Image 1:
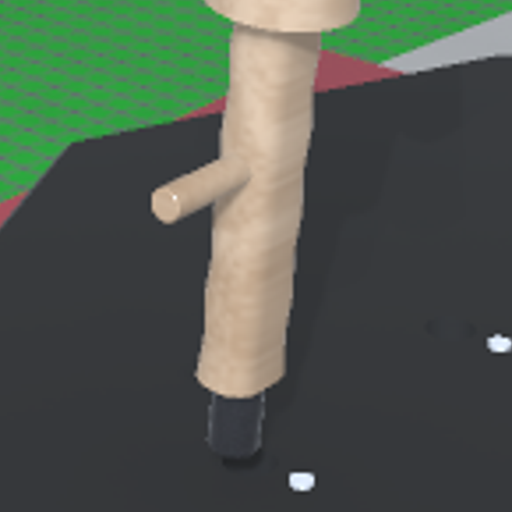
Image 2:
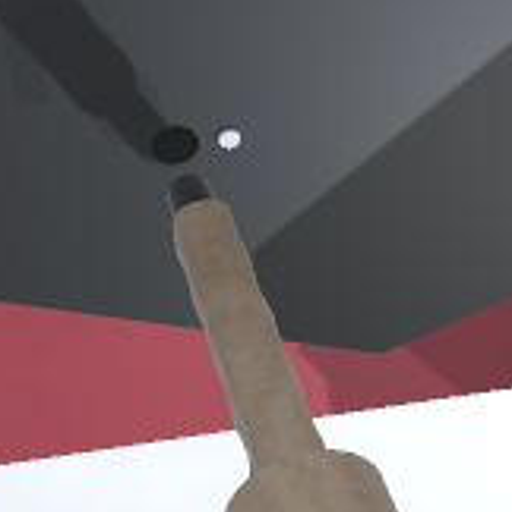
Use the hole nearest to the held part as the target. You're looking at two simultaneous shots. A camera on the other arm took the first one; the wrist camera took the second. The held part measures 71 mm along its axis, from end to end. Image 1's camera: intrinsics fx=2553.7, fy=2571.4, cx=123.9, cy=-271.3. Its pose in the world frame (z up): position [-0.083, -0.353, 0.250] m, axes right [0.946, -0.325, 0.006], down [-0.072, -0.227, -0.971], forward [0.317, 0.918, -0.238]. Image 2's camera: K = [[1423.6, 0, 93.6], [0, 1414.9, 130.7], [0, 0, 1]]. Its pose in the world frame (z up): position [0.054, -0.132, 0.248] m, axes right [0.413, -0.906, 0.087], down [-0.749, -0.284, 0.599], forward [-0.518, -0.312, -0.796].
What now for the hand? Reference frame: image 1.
Swing the held part's back end 4.6° left and 2.1° away from the camera, pivoting on its tip. Shift the held part 0.0014 m right and 0.0028 m away from the camera. Then guide it straight in.
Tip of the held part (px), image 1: (232, 444)
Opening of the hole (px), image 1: (250, 461)
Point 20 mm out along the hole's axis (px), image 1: (254, 230)
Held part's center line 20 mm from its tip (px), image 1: (257, 214)
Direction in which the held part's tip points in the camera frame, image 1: [-0.08, 0.96, 0.28]
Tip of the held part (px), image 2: (188, 190)
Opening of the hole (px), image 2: (175, 145)
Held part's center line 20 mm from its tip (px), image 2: (242, 338)
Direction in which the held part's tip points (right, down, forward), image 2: [-0.17, -0.57, 0.80]
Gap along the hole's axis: 0.0031 m
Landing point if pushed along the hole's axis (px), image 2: (183, 170)
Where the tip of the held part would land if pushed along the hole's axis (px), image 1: (232, 479)
